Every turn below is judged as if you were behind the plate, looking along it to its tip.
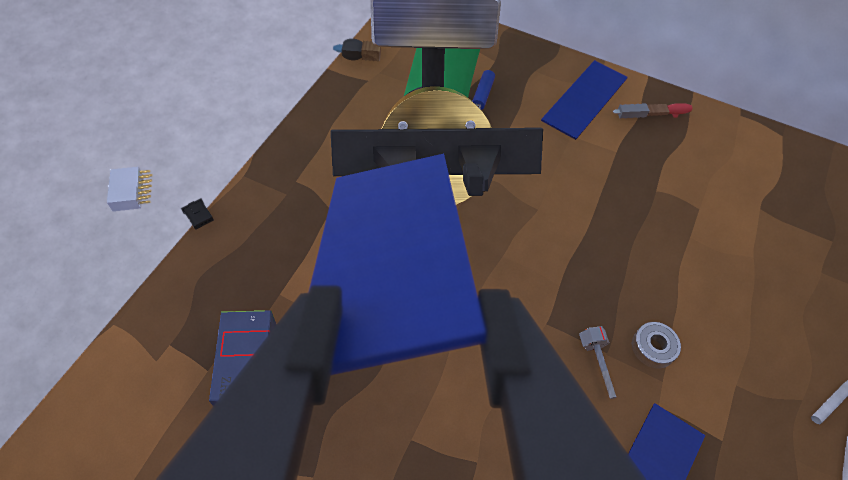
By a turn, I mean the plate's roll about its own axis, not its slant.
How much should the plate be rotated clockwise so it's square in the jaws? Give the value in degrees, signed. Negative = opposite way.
14

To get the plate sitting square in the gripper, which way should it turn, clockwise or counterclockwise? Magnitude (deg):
clockwise, 14 deg
